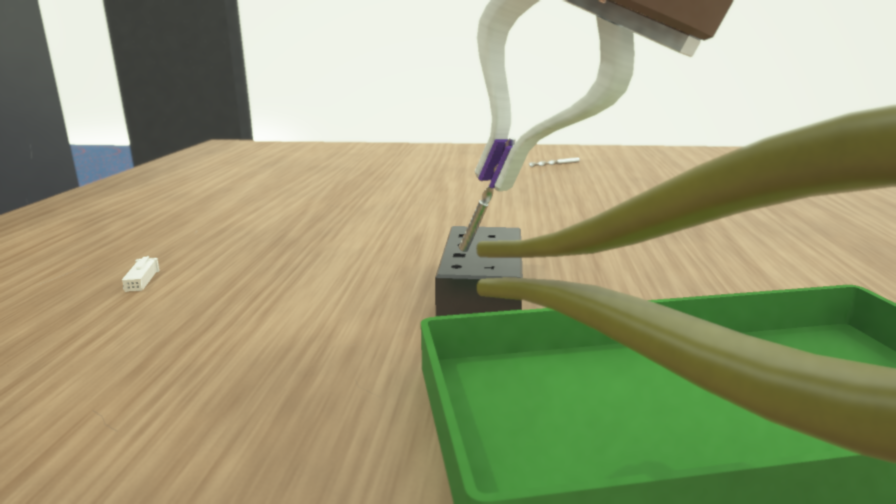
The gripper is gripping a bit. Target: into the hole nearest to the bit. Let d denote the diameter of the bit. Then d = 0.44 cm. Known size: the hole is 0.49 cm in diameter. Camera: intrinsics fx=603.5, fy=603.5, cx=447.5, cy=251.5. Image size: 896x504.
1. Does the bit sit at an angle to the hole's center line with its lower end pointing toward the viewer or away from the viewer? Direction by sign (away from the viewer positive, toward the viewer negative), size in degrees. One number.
7
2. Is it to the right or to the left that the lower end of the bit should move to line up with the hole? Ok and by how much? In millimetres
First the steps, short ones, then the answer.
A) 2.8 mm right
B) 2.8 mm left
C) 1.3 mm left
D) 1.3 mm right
Lower end at (462, 249), hole at (456, 266)
Gap along the axis ≈ 6.8 mm
Pushed straight in, it lands at (462, 264)
Its miss has a component of 6.4 px to the right
Scale that way ≈ 2.32 px/mm
Offset = 6.4 / 2.32 = 2.8 mm
Final answer: B
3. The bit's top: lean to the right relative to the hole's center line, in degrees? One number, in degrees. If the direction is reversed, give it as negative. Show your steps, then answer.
Lower end at (462, 249)
50 mm back along its center line: (510, 144)
If it were straight, that would be at (463, 132)
The difference has a component of 46.4 px to the right
At about 2.53 px/mm, that's 46.4 / 2.53 = 18.3 mm
Its top leans asin(18.3 / 50) = 21° that way, so its lower end points to the left
Final answer: 21
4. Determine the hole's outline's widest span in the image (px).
11 px
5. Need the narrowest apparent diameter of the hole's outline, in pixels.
4 px
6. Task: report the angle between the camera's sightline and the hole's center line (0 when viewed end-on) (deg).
69°
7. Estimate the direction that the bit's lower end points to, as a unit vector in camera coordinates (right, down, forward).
[-0.36, 0.83, 0.43]
